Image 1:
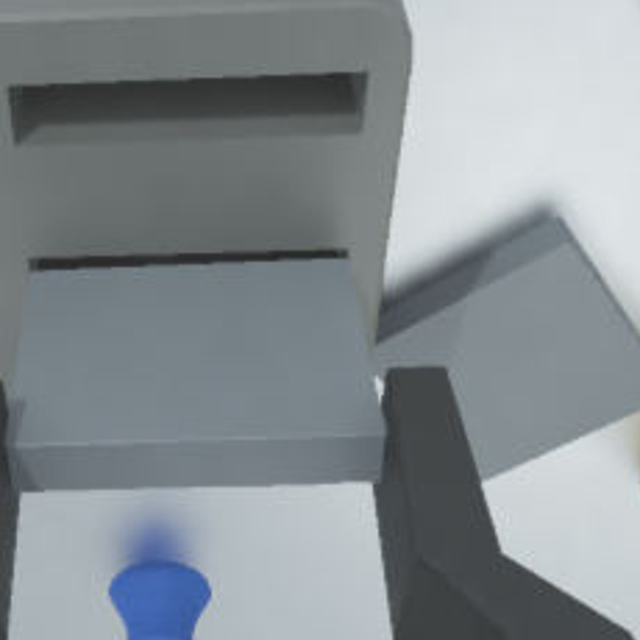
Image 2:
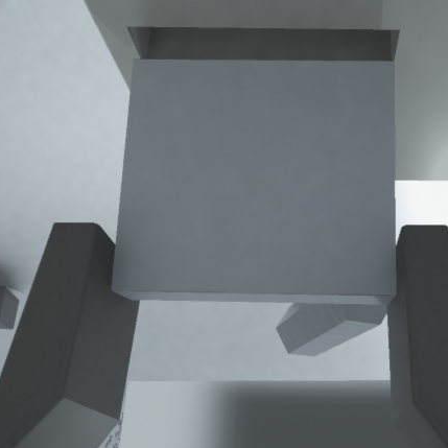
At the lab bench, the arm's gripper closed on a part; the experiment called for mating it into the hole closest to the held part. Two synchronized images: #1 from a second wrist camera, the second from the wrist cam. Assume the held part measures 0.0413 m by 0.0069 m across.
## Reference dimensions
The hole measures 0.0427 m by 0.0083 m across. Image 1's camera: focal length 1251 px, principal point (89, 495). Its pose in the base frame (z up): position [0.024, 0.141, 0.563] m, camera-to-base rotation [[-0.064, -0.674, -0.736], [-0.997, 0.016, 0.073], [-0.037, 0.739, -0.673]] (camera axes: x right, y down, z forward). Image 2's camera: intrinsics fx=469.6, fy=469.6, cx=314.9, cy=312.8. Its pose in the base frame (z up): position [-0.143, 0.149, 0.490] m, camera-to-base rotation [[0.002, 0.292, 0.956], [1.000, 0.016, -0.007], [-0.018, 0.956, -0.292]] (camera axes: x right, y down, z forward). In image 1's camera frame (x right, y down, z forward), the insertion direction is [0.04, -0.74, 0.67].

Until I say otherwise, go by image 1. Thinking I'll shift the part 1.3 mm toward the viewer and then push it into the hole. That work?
Not yet. That move goes the wrong way. Tilt the part's tail end 7 degrees away from the viewer, pivoting on its leading end. Shift the part 1.3 mm away from the viewer. Then guide it straight in.

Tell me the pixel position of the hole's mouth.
(187, 278)

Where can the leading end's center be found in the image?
(187, 286)

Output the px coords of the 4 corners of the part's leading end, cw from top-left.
(30, 270), (346, 257), (343, 303), (35, 315)

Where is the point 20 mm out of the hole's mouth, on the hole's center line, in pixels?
(190, 378)

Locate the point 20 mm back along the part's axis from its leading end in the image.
(190, 372)

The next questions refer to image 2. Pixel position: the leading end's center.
(265, 73)

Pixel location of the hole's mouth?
(265, 50)

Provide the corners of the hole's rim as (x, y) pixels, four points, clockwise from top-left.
(126, 26), (400, 29), (392, 71), (145, 68)

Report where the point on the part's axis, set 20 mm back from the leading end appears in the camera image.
(260, 188)

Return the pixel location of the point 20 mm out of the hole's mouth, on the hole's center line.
(259, 154)

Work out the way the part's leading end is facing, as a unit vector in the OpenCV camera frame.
[0.02, -0.99, 0.17]

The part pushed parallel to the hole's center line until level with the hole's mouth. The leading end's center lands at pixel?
(266, 56)

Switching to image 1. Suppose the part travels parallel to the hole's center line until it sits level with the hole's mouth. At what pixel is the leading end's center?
(187, 270)

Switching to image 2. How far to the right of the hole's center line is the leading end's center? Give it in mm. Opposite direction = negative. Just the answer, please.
0.2

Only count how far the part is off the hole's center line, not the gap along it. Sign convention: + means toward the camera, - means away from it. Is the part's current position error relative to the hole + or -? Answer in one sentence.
The error is -.

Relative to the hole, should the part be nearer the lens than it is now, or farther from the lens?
Nearer
